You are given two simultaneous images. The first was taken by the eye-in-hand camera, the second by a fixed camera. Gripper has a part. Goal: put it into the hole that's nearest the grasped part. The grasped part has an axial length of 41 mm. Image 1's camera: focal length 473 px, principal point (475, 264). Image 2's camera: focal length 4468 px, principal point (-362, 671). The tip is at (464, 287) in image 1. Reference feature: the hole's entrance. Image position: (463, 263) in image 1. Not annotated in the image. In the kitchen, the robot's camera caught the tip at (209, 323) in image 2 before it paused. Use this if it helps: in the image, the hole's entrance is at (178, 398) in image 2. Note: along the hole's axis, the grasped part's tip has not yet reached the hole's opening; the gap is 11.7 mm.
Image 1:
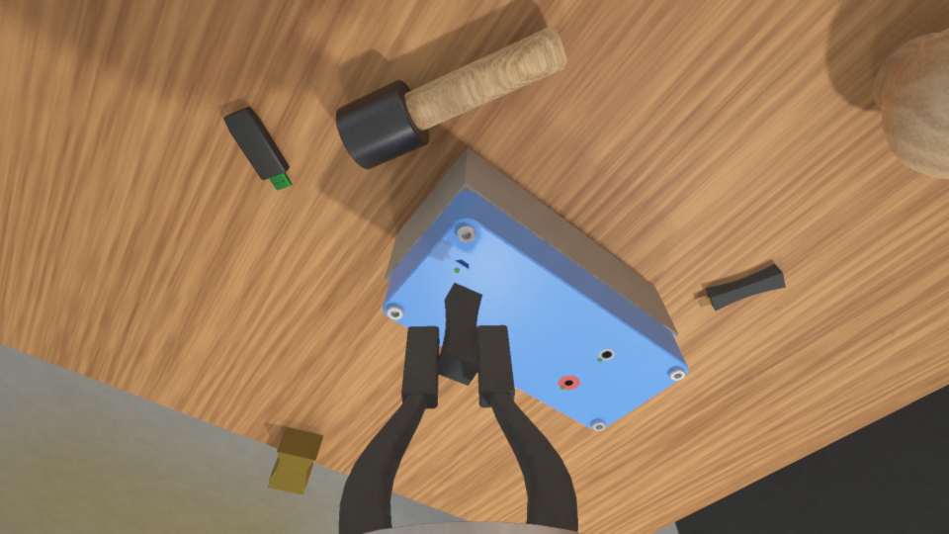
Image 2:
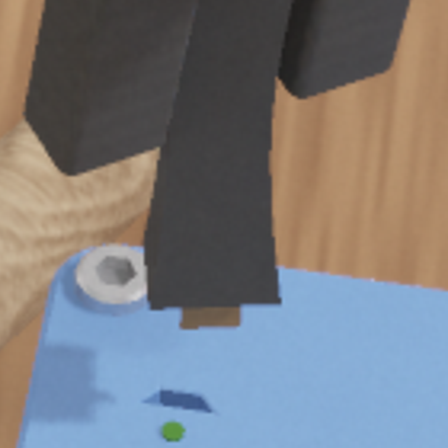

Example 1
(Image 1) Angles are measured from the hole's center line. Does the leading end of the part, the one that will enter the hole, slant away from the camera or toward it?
away

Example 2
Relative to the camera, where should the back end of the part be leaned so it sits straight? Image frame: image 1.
Away from the camera

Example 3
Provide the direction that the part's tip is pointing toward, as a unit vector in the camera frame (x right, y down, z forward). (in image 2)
[0.07, 0.65, 0.76]

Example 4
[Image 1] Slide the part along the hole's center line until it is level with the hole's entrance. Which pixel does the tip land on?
(465, 268)

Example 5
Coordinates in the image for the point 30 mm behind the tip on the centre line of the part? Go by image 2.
(219, 50)

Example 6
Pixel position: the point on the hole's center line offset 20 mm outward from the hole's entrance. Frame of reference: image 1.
(461, 298)

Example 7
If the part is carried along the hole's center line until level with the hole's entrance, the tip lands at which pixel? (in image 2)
(198, 413)

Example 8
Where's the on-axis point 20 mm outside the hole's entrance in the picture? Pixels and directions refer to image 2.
(197, 240)

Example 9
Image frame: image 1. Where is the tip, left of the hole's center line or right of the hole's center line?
Right

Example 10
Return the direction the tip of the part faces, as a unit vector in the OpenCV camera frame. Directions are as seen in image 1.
[0.03, -0.51, 0.86]

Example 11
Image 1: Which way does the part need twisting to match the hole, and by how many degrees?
Clockwise, 11.4°

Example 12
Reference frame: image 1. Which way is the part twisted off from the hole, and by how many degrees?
Counterclockwise, 11.4°

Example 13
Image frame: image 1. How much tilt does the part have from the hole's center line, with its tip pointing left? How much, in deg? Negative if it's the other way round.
-1.1

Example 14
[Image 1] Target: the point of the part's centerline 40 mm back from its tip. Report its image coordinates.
(457, 366)

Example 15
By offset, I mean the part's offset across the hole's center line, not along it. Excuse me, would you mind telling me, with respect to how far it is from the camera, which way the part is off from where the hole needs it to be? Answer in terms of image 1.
Too far from the camera
